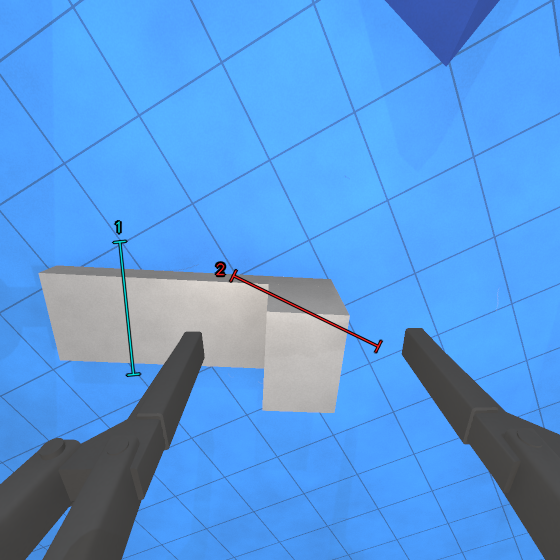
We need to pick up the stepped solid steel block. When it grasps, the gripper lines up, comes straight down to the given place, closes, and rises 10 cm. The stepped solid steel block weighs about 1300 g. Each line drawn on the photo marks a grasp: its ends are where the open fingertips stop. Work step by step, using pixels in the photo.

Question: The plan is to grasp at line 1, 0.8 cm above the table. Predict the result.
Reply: Open fingertips: (133, 374) and (119, 241)
Way in: clear.
The fingers overlap it by 0.5 cm from their tips.
Width at the pads: 5.3 cm
Once gripped, the pads press on it head-on.
Weight: about 1300 g
Center of mass: (229, 328), 5.9 cm horizontally from the middle of where it's gripped
That's more twist than the pads can resist.
Answer: It swings in the fingers, since they grip too far from its center of mass.
